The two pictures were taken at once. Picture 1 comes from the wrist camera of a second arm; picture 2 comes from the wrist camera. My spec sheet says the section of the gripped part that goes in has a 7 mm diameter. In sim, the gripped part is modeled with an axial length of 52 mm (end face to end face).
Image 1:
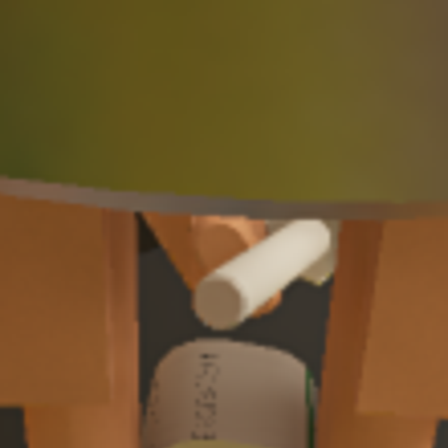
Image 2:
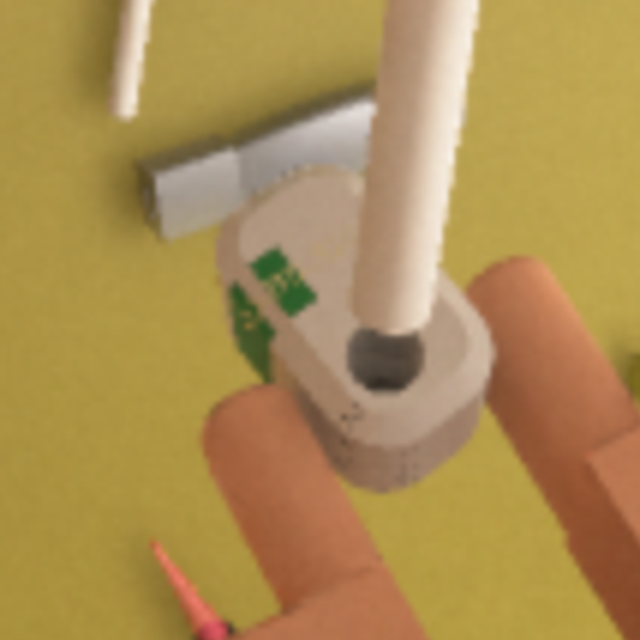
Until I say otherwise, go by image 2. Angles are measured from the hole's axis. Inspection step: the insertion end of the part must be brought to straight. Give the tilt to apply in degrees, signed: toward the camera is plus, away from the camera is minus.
-29°
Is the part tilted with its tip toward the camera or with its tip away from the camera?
It's tilted 29° with its tip toward the camera.
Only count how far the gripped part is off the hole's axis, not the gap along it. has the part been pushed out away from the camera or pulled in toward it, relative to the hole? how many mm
pulled in toward the camera, 1.0 mm
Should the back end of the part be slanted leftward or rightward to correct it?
It should be slanted leftward.
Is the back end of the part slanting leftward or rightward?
It slants rightward.
